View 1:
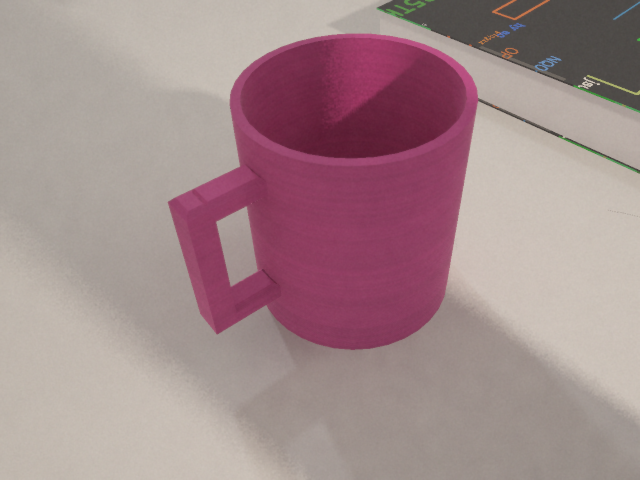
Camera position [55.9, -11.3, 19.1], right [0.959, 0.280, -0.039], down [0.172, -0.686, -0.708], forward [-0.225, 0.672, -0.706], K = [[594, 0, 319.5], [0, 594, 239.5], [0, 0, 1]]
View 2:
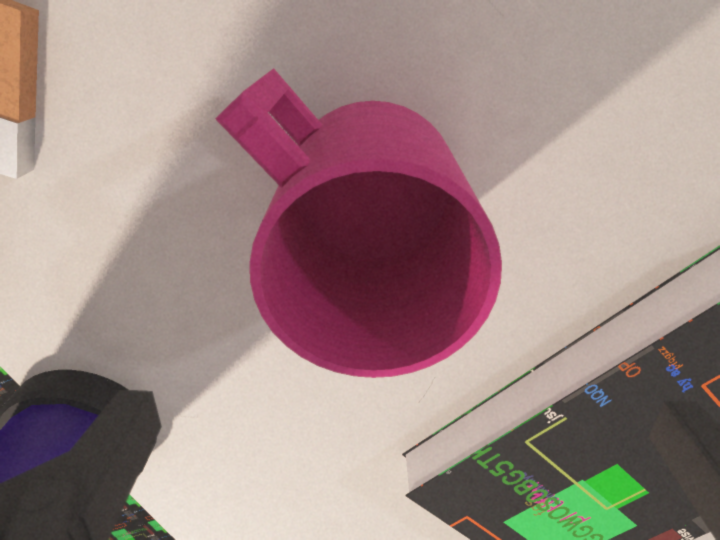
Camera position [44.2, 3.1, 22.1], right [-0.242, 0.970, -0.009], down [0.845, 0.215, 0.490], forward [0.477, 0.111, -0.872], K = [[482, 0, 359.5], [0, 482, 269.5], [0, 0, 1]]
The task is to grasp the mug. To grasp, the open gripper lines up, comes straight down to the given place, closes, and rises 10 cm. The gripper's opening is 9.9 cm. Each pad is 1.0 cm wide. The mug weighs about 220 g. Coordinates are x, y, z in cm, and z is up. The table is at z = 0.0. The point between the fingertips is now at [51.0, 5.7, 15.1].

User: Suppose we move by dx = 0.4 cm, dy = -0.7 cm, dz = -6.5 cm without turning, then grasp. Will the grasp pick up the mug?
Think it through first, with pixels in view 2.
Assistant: Open fingertips: [210, 261] and [520, 267]
Their height above the table: 8.6 cm
Way in: clear.
The fingers overlap it by 0.3 cm from their tips.
Width at the pads: 7.8 cm
Once gripped, the pads press on it head-on.
Weight: about 220 g
Center of mass: [363, 208], 0.1 cm horizontally from the middle of where it's gripped
The pads can hold that.
Answer: Yes.
